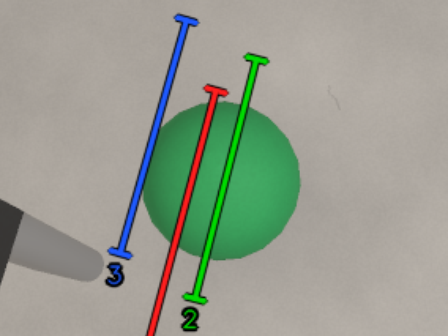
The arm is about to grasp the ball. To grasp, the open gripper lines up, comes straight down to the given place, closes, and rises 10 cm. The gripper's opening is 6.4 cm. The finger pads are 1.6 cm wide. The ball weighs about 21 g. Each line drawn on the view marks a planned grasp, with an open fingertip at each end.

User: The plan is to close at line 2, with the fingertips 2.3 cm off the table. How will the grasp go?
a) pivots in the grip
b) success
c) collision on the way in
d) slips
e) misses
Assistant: b
